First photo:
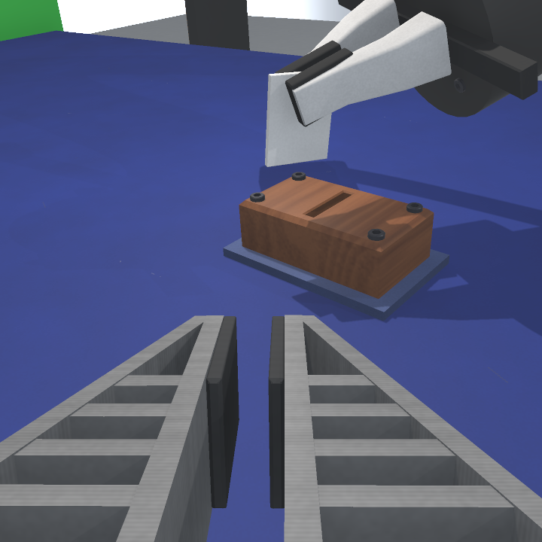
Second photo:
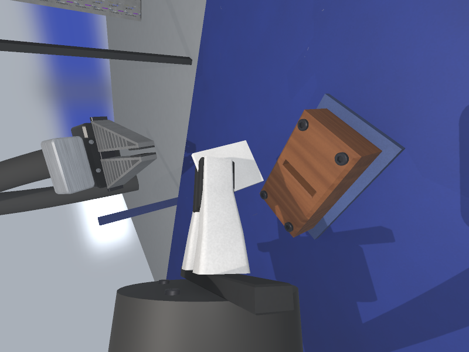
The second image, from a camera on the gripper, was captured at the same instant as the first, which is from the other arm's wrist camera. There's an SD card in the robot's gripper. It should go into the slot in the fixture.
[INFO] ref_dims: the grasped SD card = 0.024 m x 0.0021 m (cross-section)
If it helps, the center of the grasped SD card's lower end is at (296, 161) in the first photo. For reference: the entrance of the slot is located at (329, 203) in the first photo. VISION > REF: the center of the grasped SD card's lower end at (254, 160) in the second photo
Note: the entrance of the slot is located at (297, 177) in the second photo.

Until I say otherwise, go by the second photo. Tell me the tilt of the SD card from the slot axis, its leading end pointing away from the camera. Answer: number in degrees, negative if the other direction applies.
-3.8
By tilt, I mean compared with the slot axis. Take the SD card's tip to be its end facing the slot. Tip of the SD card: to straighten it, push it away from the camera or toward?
Away
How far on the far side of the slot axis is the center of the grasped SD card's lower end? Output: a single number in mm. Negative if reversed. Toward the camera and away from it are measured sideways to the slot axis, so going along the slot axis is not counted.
7.3
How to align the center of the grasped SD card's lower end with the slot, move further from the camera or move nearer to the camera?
Nearer
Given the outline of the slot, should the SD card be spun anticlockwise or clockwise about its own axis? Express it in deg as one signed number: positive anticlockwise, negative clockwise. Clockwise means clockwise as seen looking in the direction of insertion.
25.4
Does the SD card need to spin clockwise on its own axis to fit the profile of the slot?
No
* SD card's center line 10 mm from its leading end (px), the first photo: (298, 135)
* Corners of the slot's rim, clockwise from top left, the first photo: (304, 213), (343, 190), (352, 193), (313, 216)
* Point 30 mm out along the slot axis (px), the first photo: (329, 128)
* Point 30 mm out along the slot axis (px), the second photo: (256, 189)
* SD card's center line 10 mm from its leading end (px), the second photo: (238, 165)
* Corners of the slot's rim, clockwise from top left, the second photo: (284, 159), (315, 191), (311, 197), (281, 164)
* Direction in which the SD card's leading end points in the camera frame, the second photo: [0.83, -0.27, 0.49]
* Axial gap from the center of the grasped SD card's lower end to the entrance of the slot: 21.6 mm
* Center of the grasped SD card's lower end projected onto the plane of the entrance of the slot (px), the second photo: (282, 155)
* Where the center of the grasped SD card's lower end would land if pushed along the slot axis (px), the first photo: (297, 215)
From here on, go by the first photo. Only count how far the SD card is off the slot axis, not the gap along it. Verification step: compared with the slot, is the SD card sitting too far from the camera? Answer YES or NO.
NO
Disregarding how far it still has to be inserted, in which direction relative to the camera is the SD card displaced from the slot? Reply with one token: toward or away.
toward
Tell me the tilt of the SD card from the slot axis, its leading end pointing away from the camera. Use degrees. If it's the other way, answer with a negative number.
2.5
